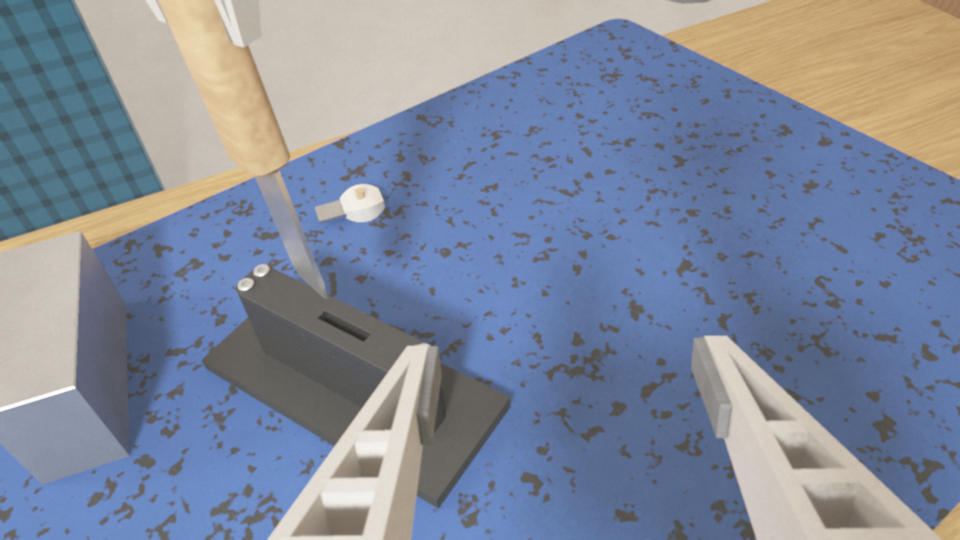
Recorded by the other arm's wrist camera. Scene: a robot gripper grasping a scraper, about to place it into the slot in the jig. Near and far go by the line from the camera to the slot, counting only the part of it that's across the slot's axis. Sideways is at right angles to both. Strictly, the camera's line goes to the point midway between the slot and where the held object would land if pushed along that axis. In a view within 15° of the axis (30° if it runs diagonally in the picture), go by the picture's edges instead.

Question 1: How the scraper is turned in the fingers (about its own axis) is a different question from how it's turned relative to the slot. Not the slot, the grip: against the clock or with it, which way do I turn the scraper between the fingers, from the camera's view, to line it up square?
against
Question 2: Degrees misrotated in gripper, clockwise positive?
+15°
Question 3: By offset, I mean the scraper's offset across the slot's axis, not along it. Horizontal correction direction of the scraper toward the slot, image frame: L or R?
R
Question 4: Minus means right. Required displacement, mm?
-7 mm
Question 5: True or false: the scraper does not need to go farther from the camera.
True
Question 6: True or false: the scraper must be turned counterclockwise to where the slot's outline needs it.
True
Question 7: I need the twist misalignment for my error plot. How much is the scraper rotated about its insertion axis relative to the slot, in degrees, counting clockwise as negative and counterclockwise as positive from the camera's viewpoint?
-15°
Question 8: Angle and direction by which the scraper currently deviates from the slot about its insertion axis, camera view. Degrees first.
15° clockwise
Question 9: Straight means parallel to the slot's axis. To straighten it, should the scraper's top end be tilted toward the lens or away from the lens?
Toward the lens, 4 degrees.
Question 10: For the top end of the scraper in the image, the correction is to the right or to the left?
right
